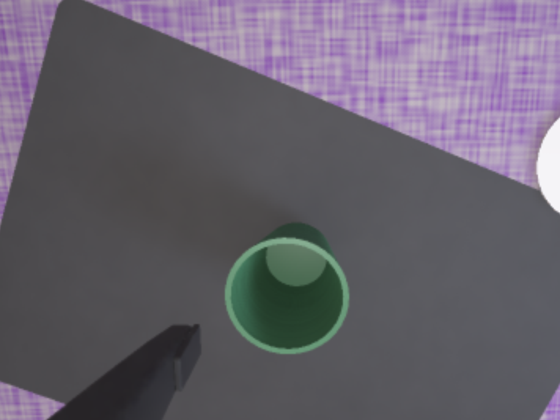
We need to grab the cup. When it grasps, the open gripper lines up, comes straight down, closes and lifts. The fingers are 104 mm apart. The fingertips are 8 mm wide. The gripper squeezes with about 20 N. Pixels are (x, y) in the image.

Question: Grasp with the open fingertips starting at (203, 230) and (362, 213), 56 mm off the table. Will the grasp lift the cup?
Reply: No
